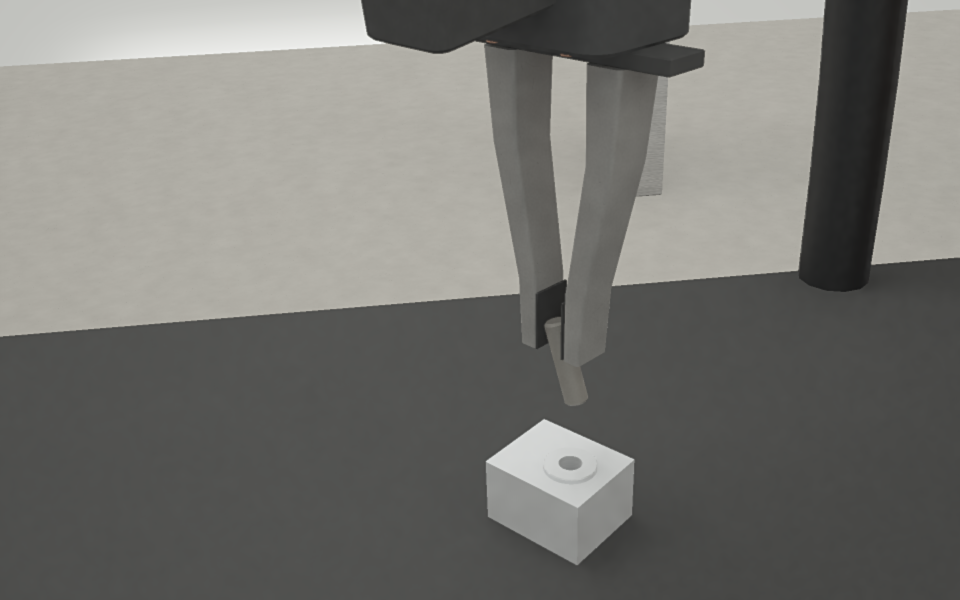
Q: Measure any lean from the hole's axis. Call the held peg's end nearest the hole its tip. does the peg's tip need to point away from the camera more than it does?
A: yes

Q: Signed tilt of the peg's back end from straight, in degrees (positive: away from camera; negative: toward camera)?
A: +11°

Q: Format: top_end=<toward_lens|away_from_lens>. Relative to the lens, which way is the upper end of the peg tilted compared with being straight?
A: top_end=away_from_lens

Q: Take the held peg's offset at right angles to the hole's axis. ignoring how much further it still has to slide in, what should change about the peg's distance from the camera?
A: make it closer

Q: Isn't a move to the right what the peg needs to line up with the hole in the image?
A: No

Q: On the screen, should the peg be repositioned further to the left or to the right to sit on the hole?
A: It should be repositioned further to the left.

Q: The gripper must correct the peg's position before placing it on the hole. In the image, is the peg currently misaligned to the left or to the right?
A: To the right

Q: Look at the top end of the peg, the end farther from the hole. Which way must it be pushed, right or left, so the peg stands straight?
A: Right

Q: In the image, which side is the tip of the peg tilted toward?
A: Right
